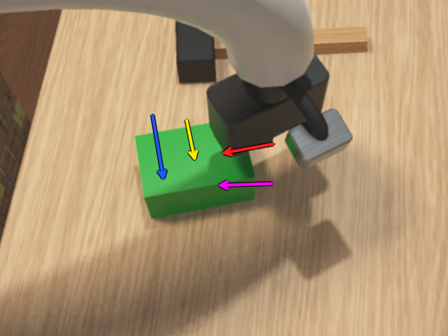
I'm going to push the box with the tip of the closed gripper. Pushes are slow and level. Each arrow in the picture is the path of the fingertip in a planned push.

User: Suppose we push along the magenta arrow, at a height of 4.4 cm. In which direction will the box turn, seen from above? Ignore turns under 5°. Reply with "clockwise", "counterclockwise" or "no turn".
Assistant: clockwise
